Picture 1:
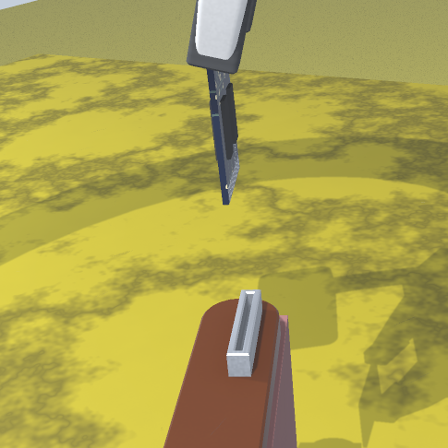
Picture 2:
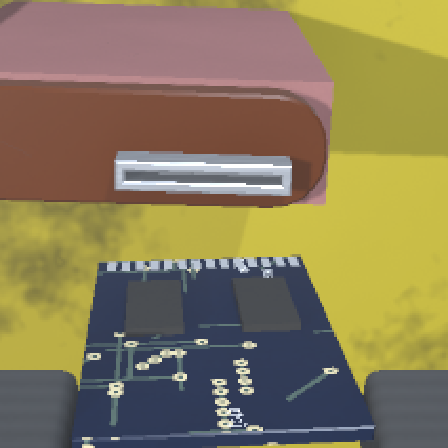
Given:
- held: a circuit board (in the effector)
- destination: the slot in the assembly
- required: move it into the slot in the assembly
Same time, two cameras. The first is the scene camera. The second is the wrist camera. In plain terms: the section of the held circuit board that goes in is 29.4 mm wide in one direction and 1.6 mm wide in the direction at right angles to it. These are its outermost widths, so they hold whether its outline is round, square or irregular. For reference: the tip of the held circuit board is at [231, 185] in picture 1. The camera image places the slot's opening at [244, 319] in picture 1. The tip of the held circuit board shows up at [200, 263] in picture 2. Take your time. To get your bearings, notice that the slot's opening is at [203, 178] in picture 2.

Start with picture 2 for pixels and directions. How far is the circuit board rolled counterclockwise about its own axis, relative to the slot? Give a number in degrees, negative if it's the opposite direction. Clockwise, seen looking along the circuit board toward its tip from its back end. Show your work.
Across its tip, its midline runs from [98, 266] to [300, 260]
Matched to the slot, that would run from [98, 263] to [299, 263]
So it's rolled about 2° counterclockwise
Answer: 2

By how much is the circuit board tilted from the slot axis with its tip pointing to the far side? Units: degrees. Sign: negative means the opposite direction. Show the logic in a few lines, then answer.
If it were straight, the circuit board would be seen about 23° from end-on
It's seen about 22° from end-on
Its back end leans 23 - 22 = 1° to the near side, so its tip points to the far side
Answer: 1

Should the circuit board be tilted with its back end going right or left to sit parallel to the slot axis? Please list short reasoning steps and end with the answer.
Tip at [200, 263]
30 mm back along its center line: [214, 361]
If it were straight, that would be at [197, 368]
The difference has a component of 16.9 px right
At about 8.82 px/mm, that's 16.9 / 8.82 = 1.9 mm
Its back end leans asin(1.9 / 30) = 4° that way, so its tip points left
Answer: Left

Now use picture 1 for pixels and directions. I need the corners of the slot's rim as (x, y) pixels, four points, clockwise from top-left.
[246, 292], [253, 292], [242, 349], [234, 349]

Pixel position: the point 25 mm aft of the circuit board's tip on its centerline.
[220, 90]

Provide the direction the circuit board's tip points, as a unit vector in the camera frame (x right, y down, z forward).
[0.10, 0.94, 0.33]

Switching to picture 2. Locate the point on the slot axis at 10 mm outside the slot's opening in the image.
[202, 196]

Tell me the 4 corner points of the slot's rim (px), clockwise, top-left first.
[124, 171], [282, 176], [281, 186], [124, 181]

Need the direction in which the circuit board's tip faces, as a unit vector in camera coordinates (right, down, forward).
[-0.07, -0.26, 0.96]

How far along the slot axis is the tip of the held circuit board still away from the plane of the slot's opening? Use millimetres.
40.2 mm

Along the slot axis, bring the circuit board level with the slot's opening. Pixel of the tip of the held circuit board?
[202, 178]

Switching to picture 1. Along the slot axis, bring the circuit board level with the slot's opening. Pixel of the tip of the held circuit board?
[244, 319]
